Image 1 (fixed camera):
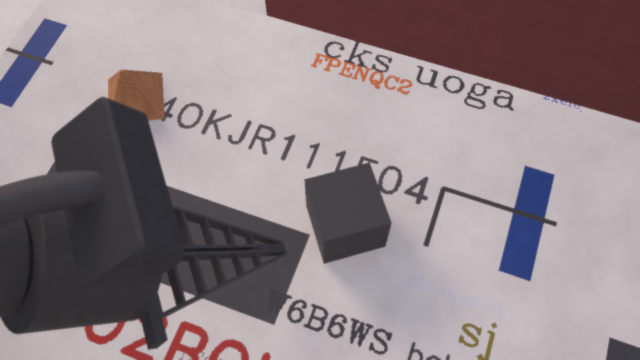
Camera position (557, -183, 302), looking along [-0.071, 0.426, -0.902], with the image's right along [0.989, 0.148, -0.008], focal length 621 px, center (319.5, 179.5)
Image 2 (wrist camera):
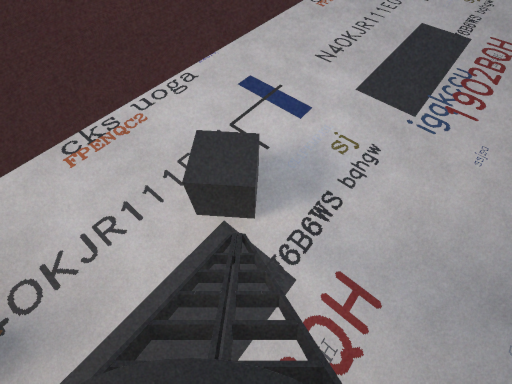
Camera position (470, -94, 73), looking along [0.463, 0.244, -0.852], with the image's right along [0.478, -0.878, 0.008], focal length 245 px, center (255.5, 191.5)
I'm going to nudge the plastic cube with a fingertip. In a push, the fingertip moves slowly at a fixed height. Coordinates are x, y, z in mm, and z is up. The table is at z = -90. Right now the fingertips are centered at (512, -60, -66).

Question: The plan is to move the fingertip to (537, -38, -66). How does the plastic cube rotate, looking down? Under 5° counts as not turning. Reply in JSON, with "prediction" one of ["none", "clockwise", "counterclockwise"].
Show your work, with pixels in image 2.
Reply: The push goes from (237, 236) to (229, 190).
In image 2, it goes mostly up.
The center of mass is at (226, 176).
The push's line passes through the center of mass.
Pushing up, through the center of mass, slides it with almost no turn.
Answer: {"prediction": "none"}

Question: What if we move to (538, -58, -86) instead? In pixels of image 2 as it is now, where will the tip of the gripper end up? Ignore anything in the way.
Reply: (255, 216)
